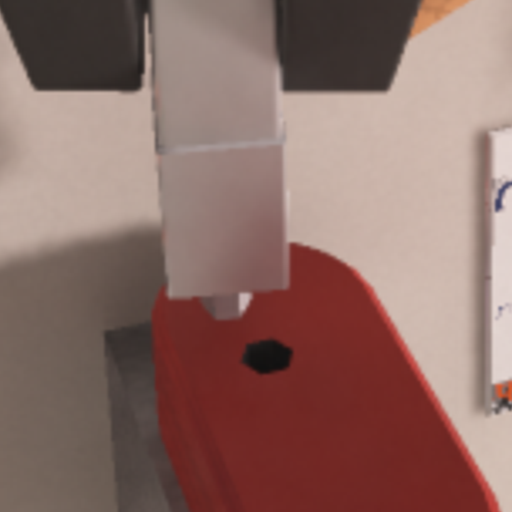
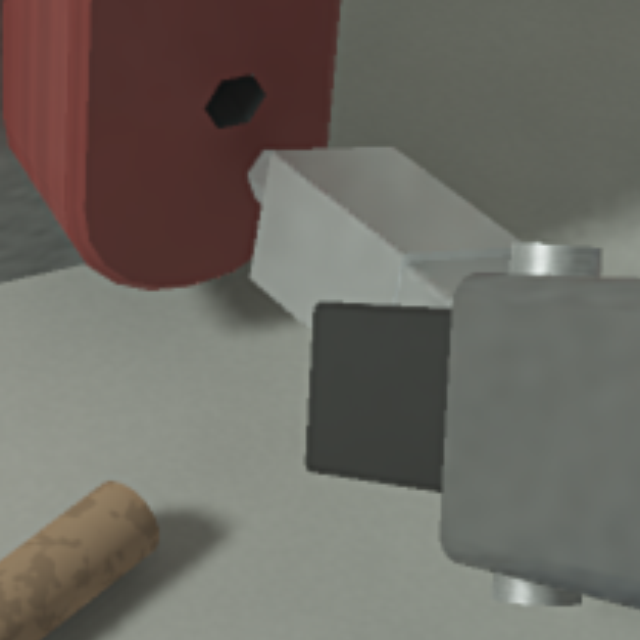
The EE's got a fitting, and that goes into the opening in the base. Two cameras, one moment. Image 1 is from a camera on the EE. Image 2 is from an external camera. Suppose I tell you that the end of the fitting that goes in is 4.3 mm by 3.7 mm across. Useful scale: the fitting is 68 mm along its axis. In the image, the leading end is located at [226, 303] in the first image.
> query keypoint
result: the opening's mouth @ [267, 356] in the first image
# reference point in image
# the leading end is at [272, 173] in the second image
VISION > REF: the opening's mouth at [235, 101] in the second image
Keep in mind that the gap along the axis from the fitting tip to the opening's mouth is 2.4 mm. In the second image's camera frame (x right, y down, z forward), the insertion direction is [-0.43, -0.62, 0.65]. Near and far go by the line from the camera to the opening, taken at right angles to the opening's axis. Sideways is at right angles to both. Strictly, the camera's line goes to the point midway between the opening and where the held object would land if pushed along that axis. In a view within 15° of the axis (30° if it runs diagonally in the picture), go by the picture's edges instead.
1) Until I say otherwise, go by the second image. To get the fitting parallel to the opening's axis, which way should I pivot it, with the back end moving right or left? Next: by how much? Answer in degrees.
left, 9.2 degrees

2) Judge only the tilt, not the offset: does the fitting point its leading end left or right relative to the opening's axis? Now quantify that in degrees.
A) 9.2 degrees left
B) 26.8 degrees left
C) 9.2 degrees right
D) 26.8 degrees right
A

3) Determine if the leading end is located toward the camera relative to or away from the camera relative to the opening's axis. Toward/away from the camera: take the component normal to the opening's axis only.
away

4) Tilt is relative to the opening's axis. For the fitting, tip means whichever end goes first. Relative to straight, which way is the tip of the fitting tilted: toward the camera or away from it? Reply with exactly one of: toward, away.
away

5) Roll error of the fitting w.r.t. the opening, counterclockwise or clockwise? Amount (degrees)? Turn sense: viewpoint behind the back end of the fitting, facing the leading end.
clockwise, 12.4 degrees

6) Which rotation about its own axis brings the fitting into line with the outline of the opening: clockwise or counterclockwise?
counterclockwise
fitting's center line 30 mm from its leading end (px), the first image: [213, 54]
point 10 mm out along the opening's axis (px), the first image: [265, 263]
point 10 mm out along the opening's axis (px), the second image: [296, 183]
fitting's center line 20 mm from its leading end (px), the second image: [417, 288]
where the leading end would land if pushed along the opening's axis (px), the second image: [258, 154]
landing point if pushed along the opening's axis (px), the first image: [226, 324]

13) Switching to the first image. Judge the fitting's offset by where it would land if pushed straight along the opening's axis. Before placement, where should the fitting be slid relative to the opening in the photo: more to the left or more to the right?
It should be slid more to the right.

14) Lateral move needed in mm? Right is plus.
3.4 mm

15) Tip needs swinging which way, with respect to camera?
Toward the camera.

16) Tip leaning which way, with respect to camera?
Away from the camera.
